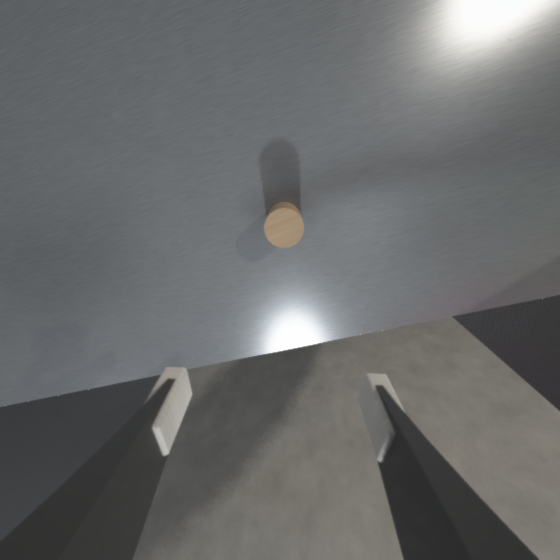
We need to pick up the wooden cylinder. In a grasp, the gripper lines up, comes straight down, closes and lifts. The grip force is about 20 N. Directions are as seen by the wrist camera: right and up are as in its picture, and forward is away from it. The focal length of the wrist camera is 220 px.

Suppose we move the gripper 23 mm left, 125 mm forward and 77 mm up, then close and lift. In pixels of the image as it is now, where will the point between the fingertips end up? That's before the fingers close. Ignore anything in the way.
(253, 241)

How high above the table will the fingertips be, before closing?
17 mm

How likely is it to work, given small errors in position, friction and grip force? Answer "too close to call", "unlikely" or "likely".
unlikely

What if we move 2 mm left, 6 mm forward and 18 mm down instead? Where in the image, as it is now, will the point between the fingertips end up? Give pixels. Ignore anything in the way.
(272, 420)

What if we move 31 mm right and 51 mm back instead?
(471, 541)

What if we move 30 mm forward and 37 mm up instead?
(276, 286)
